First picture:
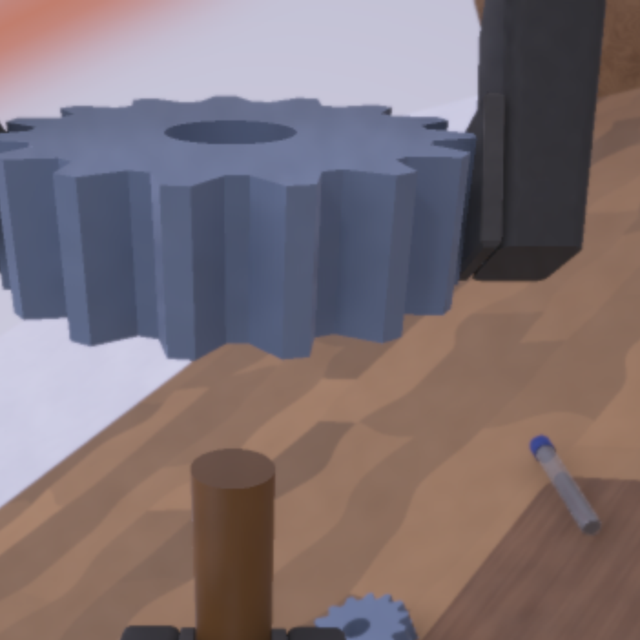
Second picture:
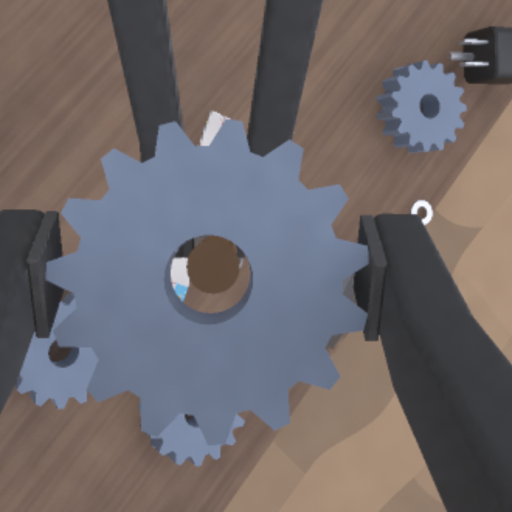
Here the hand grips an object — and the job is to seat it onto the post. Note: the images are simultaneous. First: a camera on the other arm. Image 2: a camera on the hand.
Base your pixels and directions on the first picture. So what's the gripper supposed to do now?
It's lined up and straight, so slide it straight on.
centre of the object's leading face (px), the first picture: (231, 276)
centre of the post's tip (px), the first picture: (232, 468)
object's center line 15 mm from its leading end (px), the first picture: (230, 135)
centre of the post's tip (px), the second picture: (213, 266)
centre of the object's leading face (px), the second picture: (210, 273)
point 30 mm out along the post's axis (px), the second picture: (210, 277)
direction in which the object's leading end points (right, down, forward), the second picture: [-0.01, 0.06, 1.00]
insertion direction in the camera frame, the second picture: [-0.01, 0.06, 1.00]
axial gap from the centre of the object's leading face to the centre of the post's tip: 25.1 mm
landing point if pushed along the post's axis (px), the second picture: (213, 264)
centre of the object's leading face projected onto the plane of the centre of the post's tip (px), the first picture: (232, 469)

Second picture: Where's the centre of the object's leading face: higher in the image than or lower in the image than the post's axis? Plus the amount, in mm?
higher, 0.5 mm

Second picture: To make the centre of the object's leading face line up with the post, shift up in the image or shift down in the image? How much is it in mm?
down, 0.5 mm
